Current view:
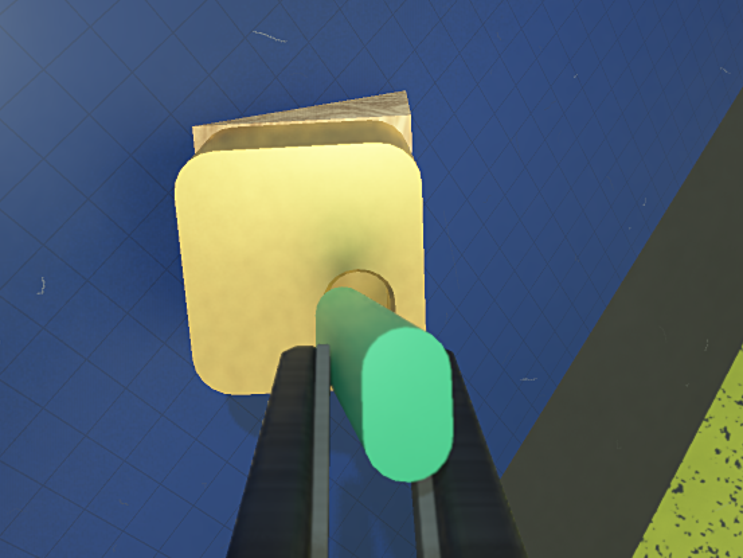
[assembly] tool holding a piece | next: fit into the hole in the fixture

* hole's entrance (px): (359, 318)
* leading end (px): (342, 332)
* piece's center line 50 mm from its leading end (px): (400, 395)
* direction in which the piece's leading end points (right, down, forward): [-0.13, 0.10, 0.99]
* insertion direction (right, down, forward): [0.00, -0.23, 0.97]
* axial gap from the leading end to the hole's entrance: 10.1 mm
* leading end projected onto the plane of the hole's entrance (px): (342, 308)
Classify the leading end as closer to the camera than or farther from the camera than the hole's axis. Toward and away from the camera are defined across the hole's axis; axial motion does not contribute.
closer
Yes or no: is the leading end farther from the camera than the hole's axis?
no
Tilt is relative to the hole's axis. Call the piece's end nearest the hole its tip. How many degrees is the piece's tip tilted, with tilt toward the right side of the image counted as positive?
-8°
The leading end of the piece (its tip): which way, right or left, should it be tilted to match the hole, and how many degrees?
Right, 8°
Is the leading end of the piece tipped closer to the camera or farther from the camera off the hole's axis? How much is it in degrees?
farther, 19°
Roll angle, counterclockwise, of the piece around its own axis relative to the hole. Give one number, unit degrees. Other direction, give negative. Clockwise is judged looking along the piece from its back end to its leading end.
-3
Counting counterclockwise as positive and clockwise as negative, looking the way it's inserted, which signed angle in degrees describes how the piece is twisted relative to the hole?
-3°
